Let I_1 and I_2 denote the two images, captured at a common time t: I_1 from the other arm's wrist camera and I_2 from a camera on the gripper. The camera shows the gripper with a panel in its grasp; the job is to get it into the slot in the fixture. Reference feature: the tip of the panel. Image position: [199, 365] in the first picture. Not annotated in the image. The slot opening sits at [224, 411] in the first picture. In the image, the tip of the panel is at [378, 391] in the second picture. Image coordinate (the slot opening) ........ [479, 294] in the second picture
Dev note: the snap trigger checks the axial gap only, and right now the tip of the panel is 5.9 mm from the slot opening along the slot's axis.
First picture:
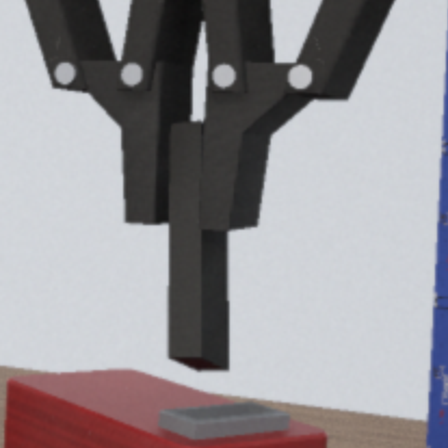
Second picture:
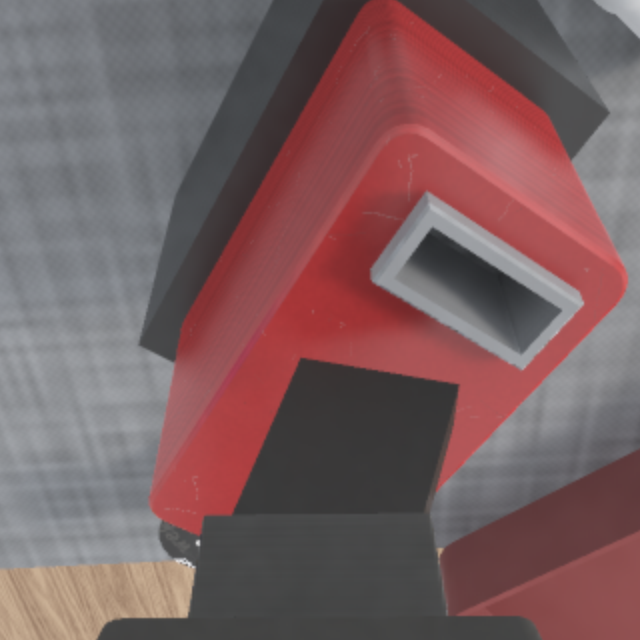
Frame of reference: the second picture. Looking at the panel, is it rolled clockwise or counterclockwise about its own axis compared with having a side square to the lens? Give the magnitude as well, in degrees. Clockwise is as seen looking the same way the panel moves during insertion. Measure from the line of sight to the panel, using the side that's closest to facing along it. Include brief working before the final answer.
Across its tip, its midline runs from [302, 378] to [456, 405]
Square to the camera, that would run from [303, 365] to [452, 417]
So it's rolled about 13° counterclockwise
Answer: counterclockwise, 13°

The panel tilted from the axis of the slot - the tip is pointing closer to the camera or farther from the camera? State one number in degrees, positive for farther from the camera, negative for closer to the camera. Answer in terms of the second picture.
-4

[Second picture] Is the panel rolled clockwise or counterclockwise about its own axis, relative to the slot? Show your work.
Across its tip, its midline runs from [302, 378] to [456, 405]
Matched to the slot, that would run from [312, 347] to [440, 433]
So it's rolled about 32° counterclockwise
Answer: counterclockwise

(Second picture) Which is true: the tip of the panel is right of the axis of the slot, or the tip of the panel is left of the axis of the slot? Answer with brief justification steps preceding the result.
Tip at [378, 391], slot at [479, 294]
Gap along the axis ≈ 5.9 mm
Pushed straight in, it lands at [375, 363]
Its miss has a component of 113.9 px left
Scale that way ≈ 8.39 px/mm
Offset = 113.9 / 8.39 = 13.6 mm
Answer: left

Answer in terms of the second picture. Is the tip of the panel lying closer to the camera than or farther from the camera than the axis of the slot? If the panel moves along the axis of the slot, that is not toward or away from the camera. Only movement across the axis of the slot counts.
farther

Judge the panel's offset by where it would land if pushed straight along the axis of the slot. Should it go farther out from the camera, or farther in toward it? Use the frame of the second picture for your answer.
Farther in toward the camera, 6.3 mm.

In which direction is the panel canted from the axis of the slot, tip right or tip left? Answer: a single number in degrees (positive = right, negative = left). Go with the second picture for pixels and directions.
18

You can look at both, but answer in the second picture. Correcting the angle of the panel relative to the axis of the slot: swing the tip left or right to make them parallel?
left
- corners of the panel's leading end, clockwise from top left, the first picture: [167, 358], [201, 357], [229, 371], [197, 371]
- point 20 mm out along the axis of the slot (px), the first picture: [229, 306]
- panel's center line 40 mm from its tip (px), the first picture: [199, 177]
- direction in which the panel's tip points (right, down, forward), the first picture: [-0.05, 0.95, -0.30]
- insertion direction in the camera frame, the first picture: [-0.05, 1.00, 0.01]
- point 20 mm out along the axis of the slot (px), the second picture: [505, 394]
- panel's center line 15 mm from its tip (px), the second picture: [346, 482]
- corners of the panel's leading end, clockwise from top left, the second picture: [301, 356], [459, 383], [453, 426], [303, 399]
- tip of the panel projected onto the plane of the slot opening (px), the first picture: [197, 394]

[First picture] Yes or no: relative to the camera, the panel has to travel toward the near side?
Yes

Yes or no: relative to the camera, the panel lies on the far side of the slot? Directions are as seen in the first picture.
Yes
